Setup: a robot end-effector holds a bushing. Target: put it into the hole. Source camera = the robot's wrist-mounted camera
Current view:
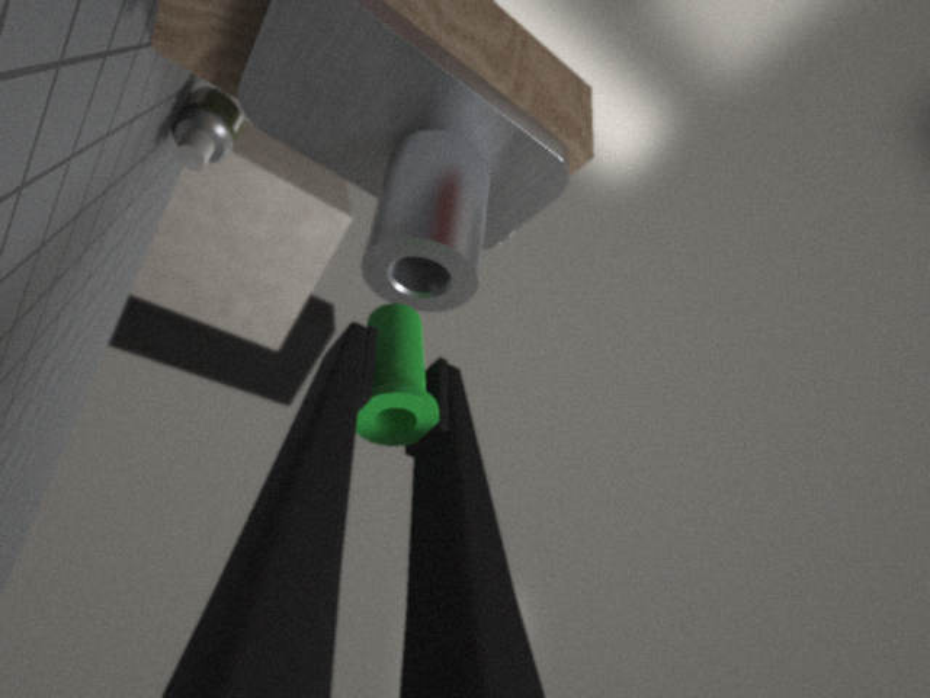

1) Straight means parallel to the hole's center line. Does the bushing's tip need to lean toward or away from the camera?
It needs to lean toward the camera.
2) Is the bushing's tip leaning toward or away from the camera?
It's leaning away from the camera.
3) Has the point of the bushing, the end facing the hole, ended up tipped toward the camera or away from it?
Away from it
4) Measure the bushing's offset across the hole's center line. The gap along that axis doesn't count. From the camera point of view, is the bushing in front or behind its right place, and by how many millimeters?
In front, 1.4 mm
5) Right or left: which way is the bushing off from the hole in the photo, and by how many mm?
Left, 3.5 mm
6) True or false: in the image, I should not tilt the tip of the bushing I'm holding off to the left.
True
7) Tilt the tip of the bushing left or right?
Right
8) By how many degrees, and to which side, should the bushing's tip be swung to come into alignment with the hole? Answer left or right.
8.5 degrees, right
